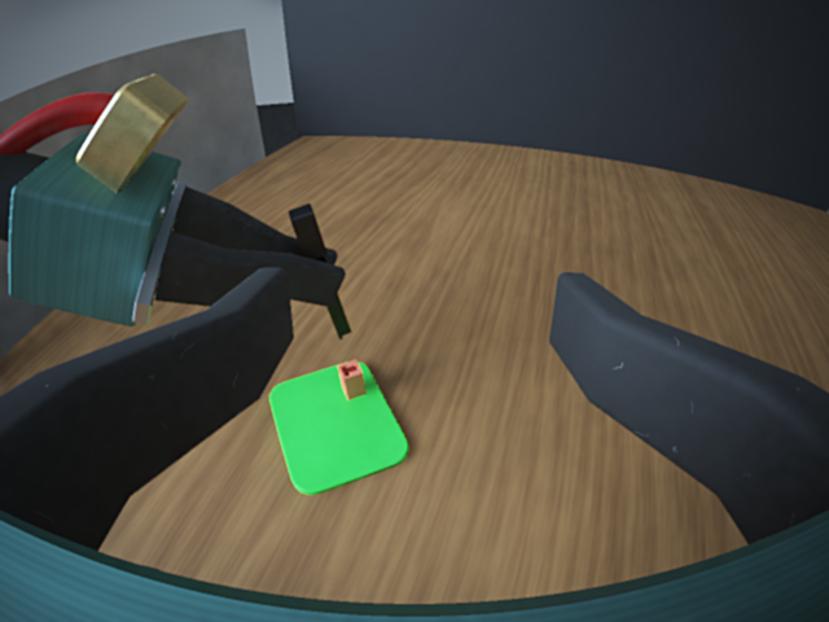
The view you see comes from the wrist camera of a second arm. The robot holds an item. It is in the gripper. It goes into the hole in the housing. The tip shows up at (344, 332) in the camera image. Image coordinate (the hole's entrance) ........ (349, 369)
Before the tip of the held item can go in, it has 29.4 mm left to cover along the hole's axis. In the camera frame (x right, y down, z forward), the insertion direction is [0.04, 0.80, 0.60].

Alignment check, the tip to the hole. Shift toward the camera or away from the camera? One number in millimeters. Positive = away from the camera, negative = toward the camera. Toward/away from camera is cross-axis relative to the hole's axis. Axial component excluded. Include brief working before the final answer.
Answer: Tip at (344, 332), hole at (349, 369)
Gap along the axis ≈ 29.4 mm
Pushed straight in, it lands at (351, 368)
Its miss has a component of 0.3 px away from the camera
Scale that way ≈ 1.16 px/mm
Offset = 0.3 / 1.16 = 0.3 mm
Answer: -0.3
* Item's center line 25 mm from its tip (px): (332, 300)
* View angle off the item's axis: 48°
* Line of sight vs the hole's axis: 45°
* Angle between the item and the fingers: 51°
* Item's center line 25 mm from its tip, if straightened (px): (338, 297)
